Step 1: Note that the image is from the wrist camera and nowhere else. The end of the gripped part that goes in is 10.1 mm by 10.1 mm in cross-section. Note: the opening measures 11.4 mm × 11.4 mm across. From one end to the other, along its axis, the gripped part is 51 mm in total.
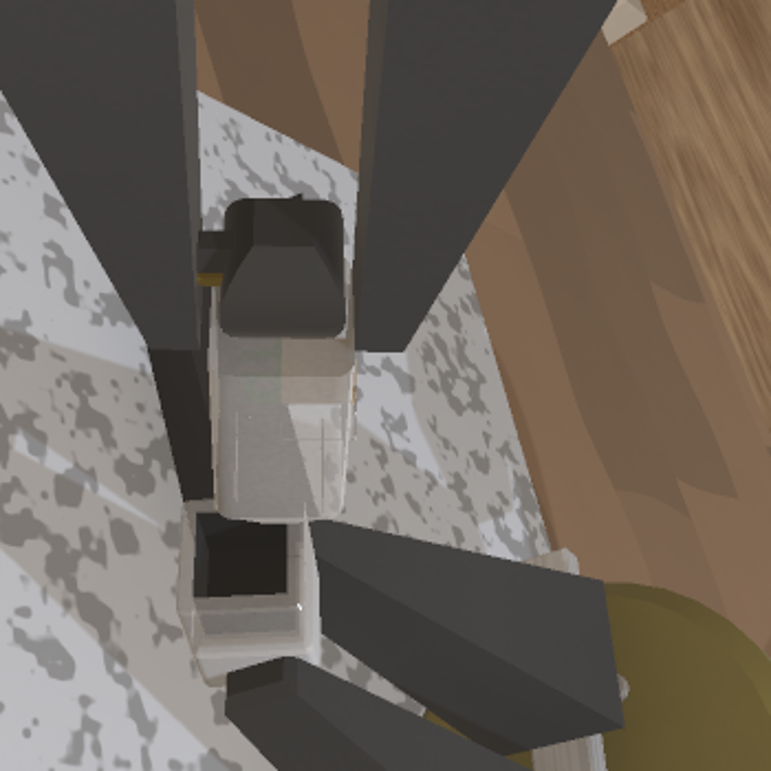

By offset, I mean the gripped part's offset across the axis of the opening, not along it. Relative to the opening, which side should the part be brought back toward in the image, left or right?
Left
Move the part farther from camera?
No
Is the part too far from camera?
Yes
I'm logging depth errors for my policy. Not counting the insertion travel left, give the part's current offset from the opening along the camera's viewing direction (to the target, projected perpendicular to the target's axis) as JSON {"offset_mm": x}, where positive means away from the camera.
{"offset_mm": 3.2}
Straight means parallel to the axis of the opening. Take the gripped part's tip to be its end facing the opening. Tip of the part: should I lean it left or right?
Right.
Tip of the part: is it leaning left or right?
Left.
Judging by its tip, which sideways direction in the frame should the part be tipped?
Right
